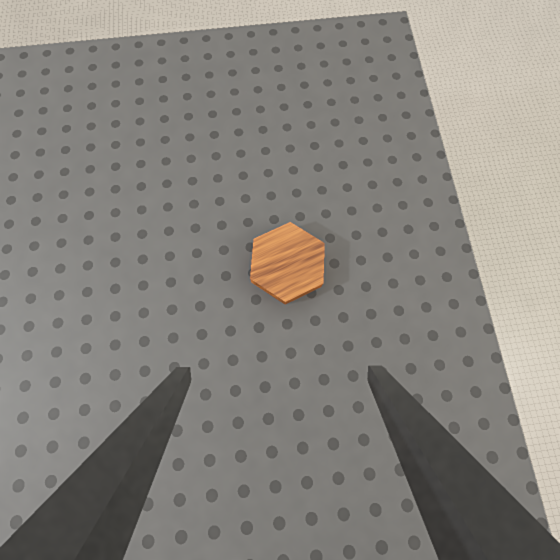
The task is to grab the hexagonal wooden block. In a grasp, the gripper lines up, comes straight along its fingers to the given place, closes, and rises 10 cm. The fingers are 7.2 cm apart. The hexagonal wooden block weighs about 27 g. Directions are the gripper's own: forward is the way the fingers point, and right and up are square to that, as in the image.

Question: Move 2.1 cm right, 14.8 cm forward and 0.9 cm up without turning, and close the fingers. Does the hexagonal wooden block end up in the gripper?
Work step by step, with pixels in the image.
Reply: Open fingertips: (261, 264) and (346, 264)
Their height above the table: 0.9 cm
Way in: a finger hits the hexagonal wooden block at (261, 270).
Answer: No.

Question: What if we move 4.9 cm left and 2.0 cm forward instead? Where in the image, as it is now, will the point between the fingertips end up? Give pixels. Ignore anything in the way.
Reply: (173, 348)

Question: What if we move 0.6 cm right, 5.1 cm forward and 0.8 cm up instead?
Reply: (290, 308)

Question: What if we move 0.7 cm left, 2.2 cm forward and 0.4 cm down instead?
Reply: (264, 354)

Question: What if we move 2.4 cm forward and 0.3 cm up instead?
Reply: (279, 338)

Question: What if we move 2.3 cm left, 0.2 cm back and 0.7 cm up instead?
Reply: (221, 360)

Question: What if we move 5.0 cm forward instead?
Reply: (279, 321)

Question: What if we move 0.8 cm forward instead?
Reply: (279, 361)

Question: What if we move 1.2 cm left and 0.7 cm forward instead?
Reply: (251, 363)
